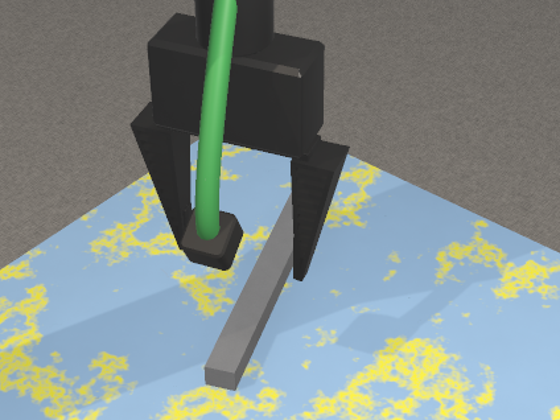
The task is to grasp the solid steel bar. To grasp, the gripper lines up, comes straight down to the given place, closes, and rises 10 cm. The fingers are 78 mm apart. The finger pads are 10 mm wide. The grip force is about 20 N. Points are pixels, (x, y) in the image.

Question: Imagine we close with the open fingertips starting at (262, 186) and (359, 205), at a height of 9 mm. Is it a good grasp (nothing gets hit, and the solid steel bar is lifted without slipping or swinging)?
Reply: No.
